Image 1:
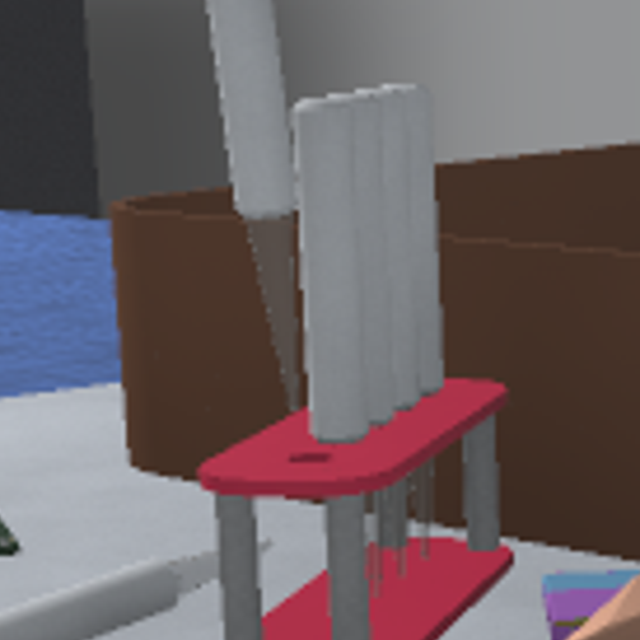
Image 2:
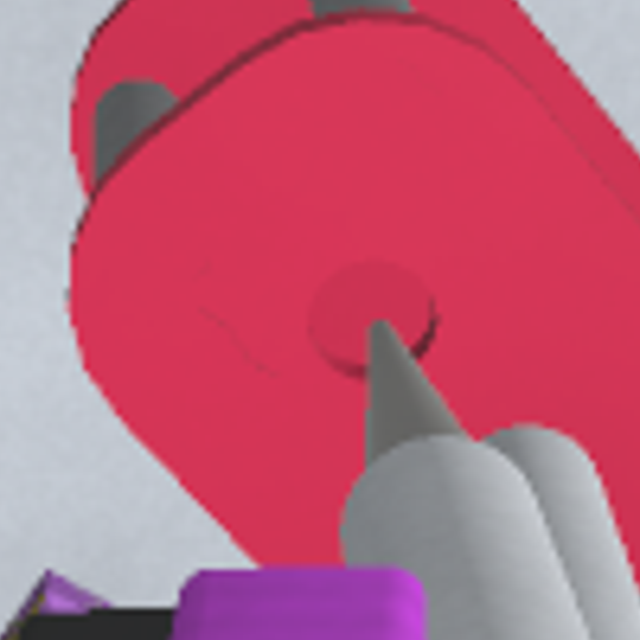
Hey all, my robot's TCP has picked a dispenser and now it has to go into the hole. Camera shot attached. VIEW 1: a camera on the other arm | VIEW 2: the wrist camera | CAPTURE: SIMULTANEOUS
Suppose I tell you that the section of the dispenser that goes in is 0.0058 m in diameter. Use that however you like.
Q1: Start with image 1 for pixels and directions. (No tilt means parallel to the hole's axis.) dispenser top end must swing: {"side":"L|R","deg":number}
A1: {"side":"R","deg":4}

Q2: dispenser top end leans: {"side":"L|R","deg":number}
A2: {"side":"L","deg":4}

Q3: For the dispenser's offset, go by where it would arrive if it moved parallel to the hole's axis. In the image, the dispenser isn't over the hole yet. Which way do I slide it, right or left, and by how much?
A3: Right, 1.7 mm

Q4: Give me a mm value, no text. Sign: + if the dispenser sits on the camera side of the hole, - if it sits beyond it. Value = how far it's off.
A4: 1.2

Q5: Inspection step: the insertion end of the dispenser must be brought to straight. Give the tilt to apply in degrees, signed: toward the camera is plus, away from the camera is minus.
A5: 2°

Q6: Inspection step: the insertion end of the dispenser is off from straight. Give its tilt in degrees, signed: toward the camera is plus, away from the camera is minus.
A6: -2°

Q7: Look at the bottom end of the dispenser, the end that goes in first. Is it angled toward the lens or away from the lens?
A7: away
